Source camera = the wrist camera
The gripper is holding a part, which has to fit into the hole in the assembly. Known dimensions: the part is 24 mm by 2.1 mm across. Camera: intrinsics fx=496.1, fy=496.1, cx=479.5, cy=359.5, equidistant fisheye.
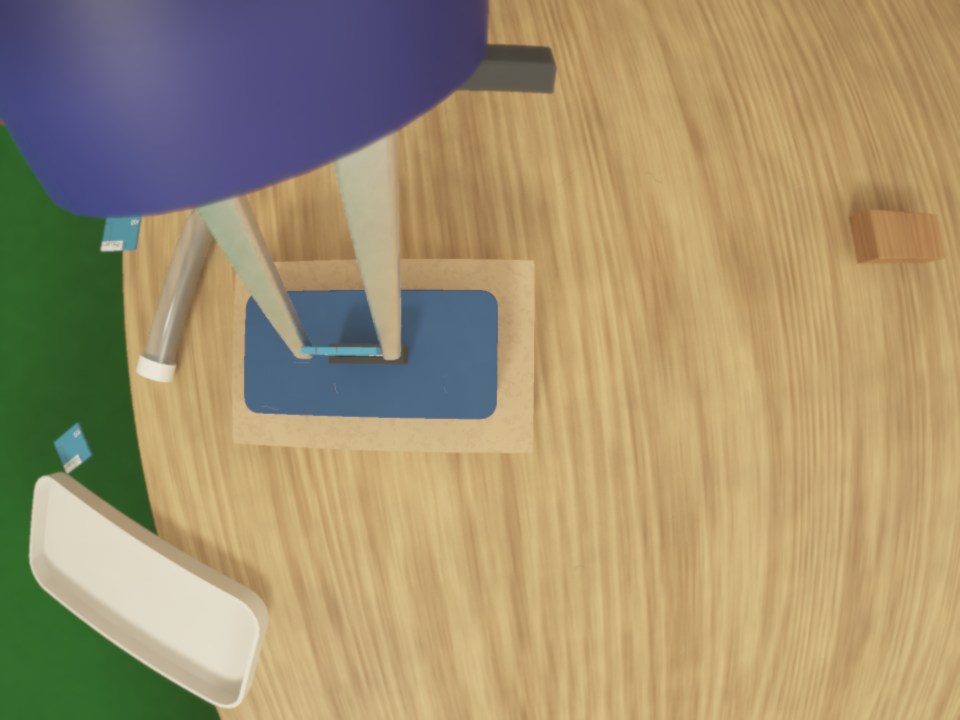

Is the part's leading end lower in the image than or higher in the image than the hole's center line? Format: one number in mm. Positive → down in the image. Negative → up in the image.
-0.1
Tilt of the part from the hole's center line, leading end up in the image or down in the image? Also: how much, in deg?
0 degrees
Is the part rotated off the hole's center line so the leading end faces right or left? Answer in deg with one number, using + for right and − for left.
0
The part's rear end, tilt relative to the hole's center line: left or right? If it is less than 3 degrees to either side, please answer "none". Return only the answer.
none
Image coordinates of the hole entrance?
(365, 353)
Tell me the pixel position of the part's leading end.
(360, 352)
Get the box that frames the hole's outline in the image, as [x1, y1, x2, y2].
[334, 350, 396, 357]
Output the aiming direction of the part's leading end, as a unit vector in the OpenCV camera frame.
[-0.02, 0.01, 1.00]
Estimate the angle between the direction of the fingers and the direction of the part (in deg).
30 degrees
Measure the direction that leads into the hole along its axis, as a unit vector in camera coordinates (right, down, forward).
[-0.02, 0.01, 1.00]
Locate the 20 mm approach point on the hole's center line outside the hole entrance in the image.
(353, 352)
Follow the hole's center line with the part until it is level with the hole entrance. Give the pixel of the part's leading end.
(365, 353)
